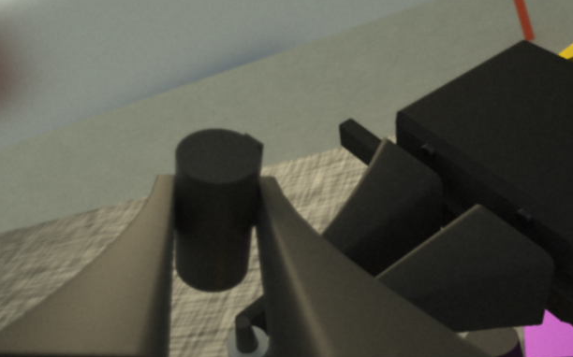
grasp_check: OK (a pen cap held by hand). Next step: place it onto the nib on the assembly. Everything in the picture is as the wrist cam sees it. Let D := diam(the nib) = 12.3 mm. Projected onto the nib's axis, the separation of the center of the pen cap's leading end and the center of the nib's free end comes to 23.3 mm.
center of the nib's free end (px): (242, 322)
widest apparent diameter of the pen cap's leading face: 74 px
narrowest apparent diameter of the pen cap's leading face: 56 px
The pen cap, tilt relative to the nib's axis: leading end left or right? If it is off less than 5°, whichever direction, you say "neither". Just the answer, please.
left
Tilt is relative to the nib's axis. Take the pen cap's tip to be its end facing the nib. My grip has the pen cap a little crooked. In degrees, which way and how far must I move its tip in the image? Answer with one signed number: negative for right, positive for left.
-12°
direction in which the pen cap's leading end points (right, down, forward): [-0.01, 0.76, 0.65]
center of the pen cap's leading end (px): (211, 264)
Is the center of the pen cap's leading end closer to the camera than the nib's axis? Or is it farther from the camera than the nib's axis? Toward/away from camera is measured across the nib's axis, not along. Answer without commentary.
farther
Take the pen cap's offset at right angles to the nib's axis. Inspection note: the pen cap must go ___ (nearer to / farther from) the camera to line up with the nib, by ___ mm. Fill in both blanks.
Nearer to, 0.7 mm
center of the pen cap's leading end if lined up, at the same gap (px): (228, 262)
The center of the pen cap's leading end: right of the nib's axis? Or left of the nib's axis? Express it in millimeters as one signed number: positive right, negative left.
-3.7
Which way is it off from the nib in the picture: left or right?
Left
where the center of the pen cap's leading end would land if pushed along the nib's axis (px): (227, 323)
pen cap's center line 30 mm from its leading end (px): (217, 165)
